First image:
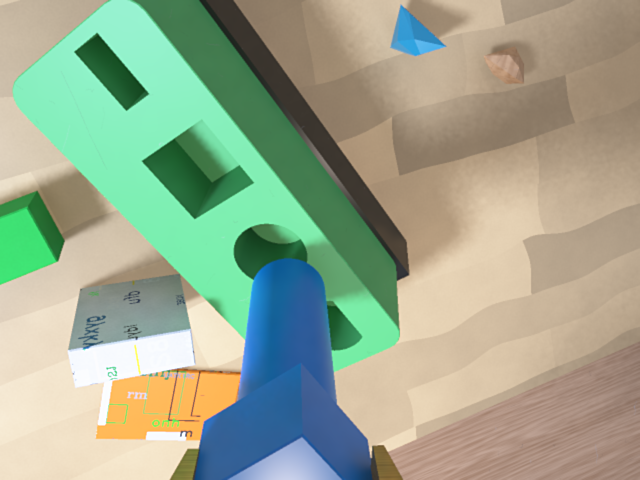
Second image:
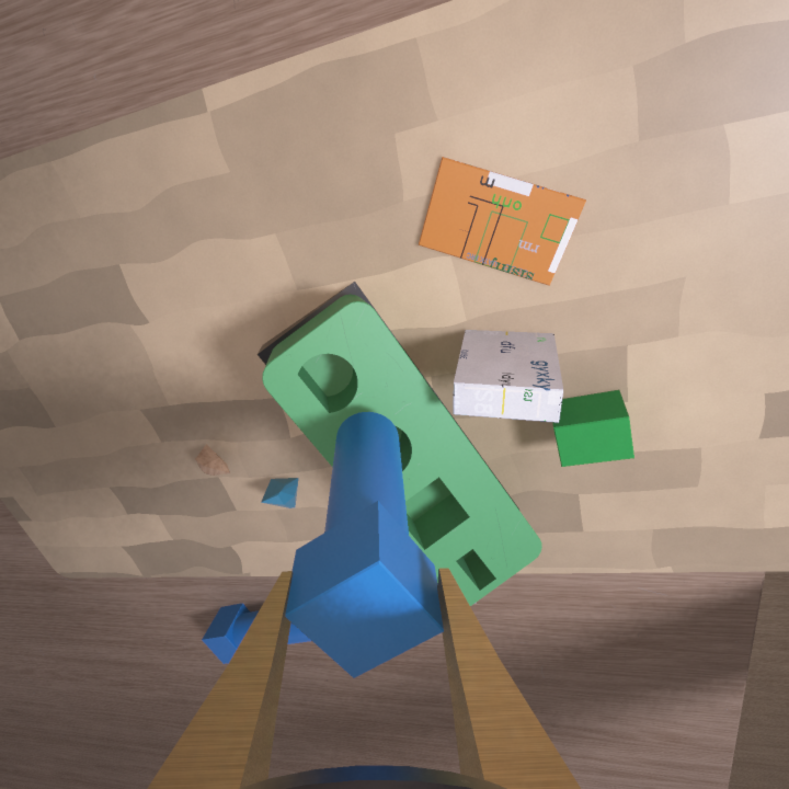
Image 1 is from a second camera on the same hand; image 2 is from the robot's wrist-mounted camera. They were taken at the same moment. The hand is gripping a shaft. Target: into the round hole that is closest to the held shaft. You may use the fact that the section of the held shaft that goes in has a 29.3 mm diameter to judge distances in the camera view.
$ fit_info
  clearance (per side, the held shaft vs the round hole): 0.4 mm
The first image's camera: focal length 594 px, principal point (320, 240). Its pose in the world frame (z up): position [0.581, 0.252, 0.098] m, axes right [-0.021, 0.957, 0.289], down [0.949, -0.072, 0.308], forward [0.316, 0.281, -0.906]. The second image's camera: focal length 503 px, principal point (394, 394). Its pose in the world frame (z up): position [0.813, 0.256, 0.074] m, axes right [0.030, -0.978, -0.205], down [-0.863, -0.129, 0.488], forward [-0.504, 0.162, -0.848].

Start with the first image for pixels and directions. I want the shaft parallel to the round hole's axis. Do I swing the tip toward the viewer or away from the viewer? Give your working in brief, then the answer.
Tip at (288, 291)
50 mm back along its center line: (287, 367)
If it were straight, that would be at (270, 386)
The difference has a component of 19.3 px toward the viewer
At about 2.15 px/mm, that's 19.3 / 2.15 = 9.0 mm
Its tail end leans asin(9.0 / 50) = 10° that way, so its tip points away from the viewer
Answer: toward

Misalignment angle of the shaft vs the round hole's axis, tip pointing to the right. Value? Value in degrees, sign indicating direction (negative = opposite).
-4

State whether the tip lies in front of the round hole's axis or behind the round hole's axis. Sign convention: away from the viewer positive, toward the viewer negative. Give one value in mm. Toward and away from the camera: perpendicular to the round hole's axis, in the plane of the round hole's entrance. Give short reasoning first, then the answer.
The first image: tip at (288, 291), round hole at (270, 255)
The second image: tip at (367, 439), round hole at (382, 452)
Let g be the gap along the axis, d the offset away from the first image's camera, and s the offset to the right in the first image
s ≈ 10.0 mm
In the first image it looks 12.3 mm out along the axis: 0.59 g + 0.81 d - 0.03 s = 12.3
In the second image it looks -8.1 mm out along the axis: 0.39 g - 0.8 d - 0.45 s = -8.1
Solving: g = 9.1 mm, d = 8.9 mm
Answer: +8.9
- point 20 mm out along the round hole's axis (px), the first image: (262, 286)
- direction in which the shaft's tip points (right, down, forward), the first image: [-0.04, -0.41, 0.91]
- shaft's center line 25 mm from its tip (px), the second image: (367, 468)
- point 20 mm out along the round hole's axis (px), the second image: (388, 468)
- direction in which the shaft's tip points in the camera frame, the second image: [-0.04, -0.41, 0.91]
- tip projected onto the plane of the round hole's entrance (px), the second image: (365, 433)
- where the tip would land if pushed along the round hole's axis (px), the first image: (290, 277)

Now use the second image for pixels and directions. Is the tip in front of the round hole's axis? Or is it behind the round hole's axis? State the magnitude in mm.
12.5 mm in front

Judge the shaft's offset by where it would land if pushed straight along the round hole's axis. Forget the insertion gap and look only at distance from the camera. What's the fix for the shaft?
Move it away from the camera.
